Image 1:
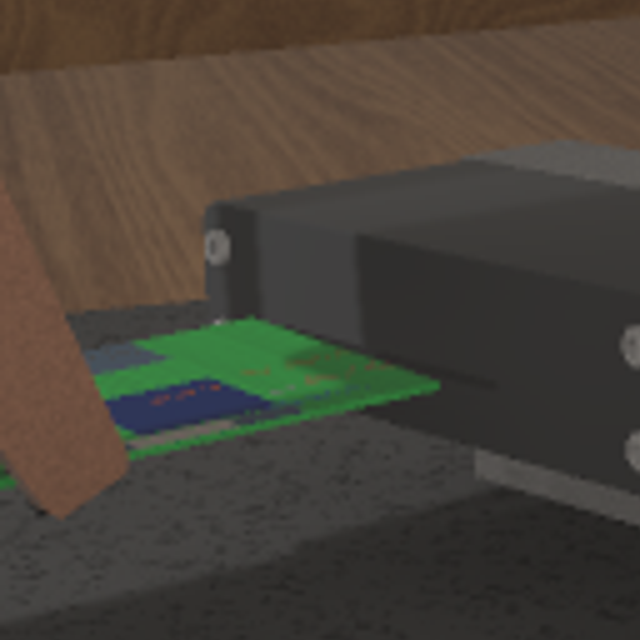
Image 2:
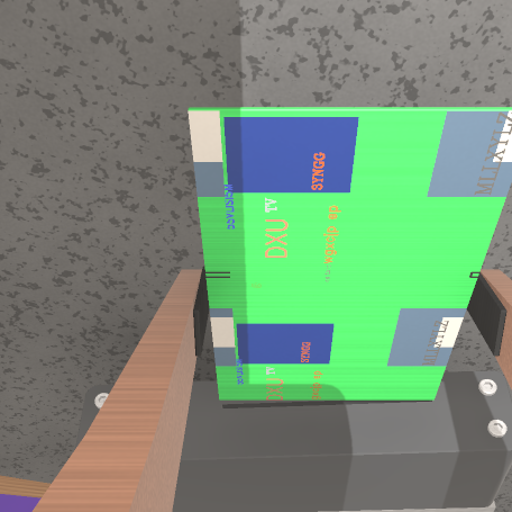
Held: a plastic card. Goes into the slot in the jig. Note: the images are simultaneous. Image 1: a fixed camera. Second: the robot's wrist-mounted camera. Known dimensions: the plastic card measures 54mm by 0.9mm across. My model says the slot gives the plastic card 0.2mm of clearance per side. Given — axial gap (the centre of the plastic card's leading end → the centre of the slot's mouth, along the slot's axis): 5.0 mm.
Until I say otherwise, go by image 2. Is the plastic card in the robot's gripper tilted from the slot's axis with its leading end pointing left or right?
left
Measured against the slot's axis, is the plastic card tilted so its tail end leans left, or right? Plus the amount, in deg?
4° right
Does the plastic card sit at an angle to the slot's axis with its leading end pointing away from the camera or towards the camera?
towards
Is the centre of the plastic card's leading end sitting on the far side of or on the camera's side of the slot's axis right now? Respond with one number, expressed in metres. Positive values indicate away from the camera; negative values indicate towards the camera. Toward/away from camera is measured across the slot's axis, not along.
-0.0016
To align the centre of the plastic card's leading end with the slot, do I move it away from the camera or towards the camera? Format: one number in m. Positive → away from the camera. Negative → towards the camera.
0.0016
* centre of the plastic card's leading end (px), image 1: (343, 351)
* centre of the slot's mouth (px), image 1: (382, 357)
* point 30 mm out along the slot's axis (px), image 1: (138, 407)
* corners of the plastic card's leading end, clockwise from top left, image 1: (258, 319), (435, 379), (436, 387), (258, 326)
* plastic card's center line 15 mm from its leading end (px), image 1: (218, 378)
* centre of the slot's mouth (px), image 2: (326, 402)
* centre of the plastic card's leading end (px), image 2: (326, 398)
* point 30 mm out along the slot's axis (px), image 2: (325, 336)
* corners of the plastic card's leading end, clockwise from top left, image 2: (225, 397), (428, 397), (428, 400), (224, 400)
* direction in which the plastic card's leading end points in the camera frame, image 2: [0.00, 0.65, 0.76]
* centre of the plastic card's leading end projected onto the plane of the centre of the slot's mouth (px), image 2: (326, 408)
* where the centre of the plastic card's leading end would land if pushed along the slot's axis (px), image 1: (381, 343)
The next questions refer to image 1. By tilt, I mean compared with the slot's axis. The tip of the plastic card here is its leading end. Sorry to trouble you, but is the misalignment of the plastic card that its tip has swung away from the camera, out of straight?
No
